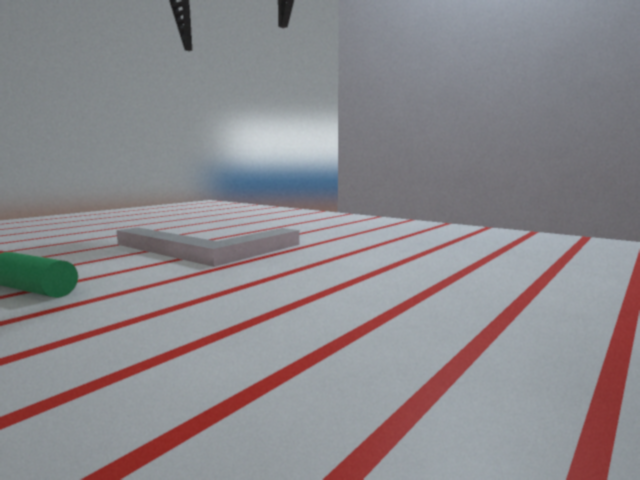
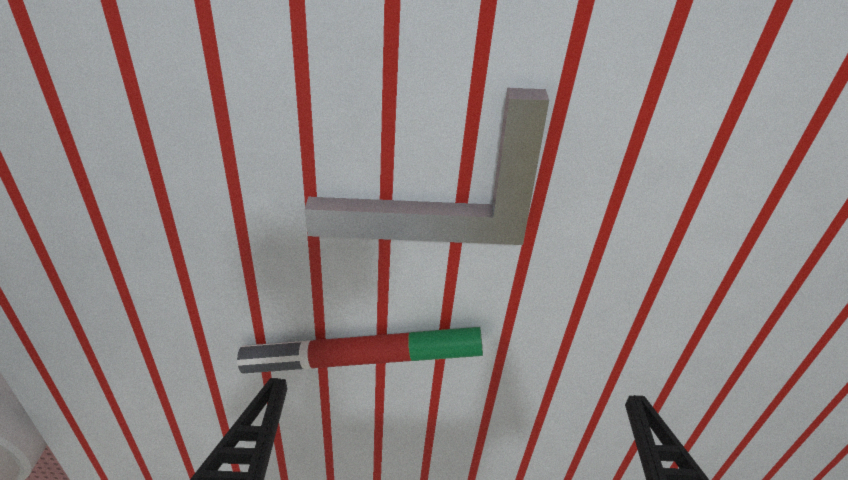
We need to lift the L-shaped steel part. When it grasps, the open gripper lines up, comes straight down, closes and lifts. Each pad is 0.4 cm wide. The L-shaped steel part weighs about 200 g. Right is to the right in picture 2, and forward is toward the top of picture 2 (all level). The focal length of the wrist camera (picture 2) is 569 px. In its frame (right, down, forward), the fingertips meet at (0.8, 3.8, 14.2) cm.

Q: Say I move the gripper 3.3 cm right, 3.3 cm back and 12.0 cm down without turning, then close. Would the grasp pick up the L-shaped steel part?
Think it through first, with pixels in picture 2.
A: Open fingertips: (428, 208) and (618, 217)
Their height above the table: 1.3 cm
Way in: clear.
Between the pads: nothing. They close 0.3 cm short of it.
Answer: No

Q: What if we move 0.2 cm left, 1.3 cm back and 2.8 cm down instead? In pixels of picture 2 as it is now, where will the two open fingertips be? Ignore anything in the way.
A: (306, 332) and (587, 346)

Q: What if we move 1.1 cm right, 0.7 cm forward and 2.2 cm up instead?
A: (312, 449) and (710, 468)

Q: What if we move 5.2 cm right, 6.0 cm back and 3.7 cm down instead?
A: (475, 404) and (708, 415)

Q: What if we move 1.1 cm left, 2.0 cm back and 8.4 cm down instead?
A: (314, 234) and (533, 244)
